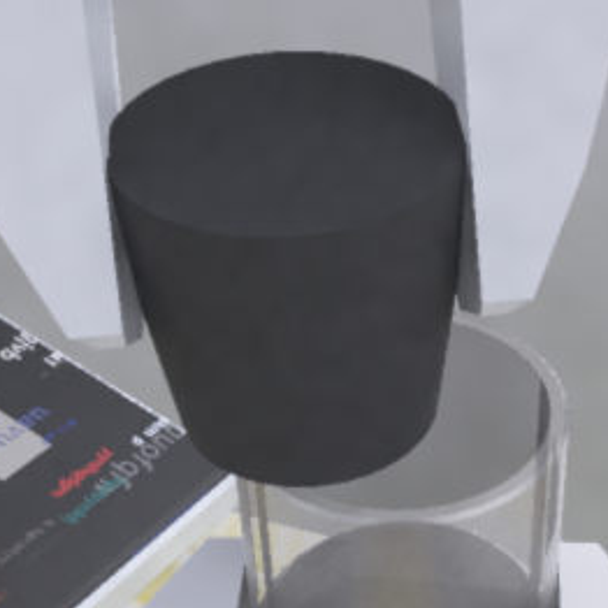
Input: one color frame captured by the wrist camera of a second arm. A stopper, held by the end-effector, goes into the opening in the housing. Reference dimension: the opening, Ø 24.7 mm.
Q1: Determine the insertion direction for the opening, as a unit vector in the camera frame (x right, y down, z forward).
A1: [-0.03, 0.75, 0.66]
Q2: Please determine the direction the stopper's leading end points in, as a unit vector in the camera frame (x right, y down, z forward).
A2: [-0.01, 0.75, 0.66]
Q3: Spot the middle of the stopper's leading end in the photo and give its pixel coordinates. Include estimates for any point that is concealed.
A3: [310, 400]
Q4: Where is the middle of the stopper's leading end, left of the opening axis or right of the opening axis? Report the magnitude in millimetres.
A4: 7.2 mm left
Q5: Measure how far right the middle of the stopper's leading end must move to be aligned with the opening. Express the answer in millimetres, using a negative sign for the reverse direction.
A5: 7.2
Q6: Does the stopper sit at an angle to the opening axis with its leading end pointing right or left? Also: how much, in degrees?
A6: 1° right
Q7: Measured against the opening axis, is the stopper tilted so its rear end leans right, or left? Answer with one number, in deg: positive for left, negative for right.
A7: 1
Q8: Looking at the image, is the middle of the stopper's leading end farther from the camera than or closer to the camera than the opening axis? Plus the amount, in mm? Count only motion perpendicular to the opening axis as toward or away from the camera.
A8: 1.2 mm closer
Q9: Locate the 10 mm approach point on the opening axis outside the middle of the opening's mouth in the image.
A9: [398, 307]
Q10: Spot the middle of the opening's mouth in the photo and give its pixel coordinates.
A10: [400, 406]
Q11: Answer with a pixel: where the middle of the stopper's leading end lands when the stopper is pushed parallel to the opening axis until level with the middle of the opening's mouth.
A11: [311, 419]
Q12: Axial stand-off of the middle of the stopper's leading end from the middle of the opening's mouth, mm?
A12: 2.0 mm
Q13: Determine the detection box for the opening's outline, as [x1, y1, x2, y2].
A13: [248, 316, 550, 509]
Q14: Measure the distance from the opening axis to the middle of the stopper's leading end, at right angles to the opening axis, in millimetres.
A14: 7.3
